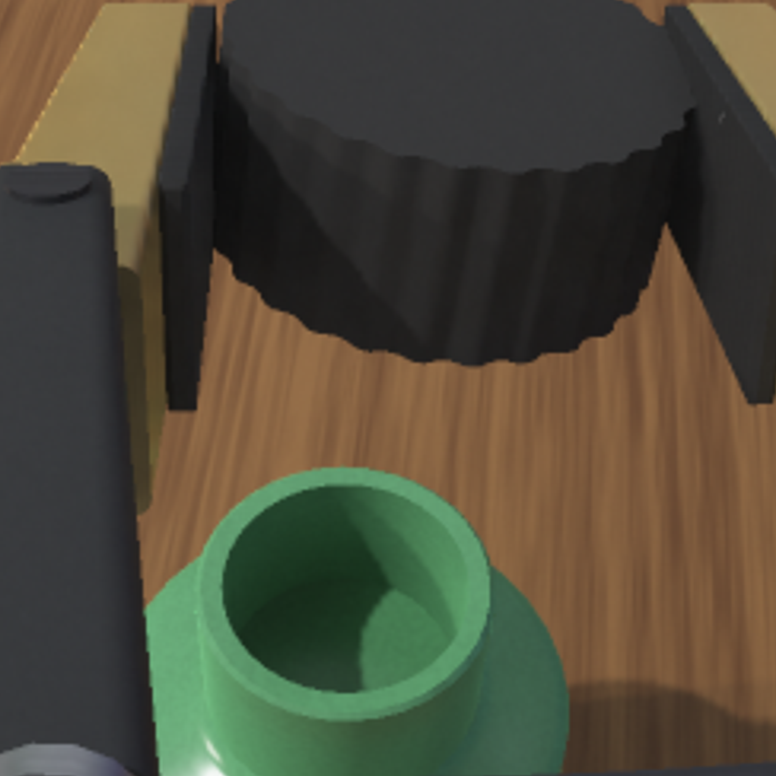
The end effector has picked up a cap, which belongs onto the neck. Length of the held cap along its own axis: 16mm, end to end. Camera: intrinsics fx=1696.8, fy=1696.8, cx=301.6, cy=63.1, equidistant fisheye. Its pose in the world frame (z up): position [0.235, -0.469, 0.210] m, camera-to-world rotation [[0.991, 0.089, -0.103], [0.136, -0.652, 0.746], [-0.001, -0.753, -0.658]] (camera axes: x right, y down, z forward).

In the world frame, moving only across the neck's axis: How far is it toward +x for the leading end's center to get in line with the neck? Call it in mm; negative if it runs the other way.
-4.8
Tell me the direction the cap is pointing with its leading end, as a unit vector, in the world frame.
[-0.08, -0.23, -0.97]
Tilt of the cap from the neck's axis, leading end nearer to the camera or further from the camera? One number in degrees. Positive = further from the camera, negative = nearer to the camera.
-13
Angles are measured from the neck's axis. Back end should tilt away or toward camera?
toward
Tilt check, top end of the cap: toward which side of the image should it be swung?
Left
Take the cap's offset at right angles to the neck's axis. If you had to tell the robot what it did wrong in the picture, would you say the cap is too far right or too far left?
I'd say it's too far right.
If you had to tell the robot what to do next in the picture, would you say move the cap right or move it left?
I'd say move it left.
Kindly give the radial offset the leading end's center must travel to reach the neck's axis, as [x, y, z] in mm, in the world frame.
[-4.8, -7.1, 0.0]
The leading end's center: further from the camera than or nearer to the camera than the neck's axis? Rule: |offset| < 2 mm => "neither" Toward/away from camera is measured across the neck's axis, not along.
further
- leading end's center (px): [429, 224]
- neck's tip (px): [345, 584]
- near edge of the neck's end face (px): [336, 711]
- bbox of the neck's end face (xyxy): [200, 468, 489, 711]
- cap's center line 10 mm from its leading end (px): [450, 110]
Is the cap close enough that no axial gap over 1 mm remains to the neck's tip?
no
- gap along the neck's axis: 41.7 mm
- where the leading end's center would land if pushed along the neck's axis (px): [405, 527]
